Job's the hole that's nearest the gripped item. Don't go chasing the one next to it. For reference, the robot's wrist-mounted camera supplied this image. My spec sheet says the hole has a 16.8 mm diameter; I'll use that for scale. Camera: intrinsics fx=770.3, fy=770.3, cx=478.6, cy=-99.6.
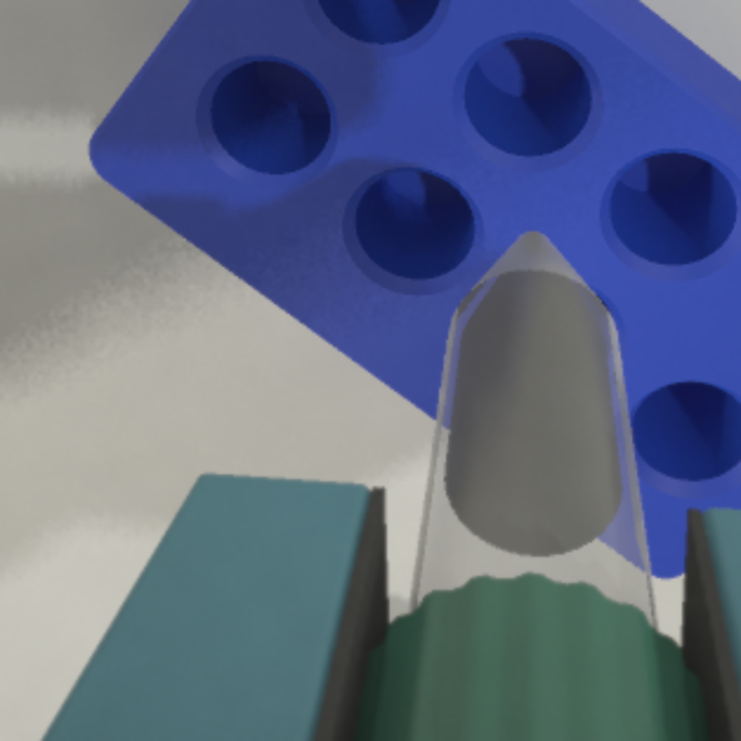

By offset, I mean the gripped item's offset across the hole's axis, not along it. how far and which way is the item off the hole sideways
1.1 mm right
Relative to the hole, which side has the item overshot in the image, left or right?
Right
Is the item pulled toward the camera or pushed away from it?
pushed
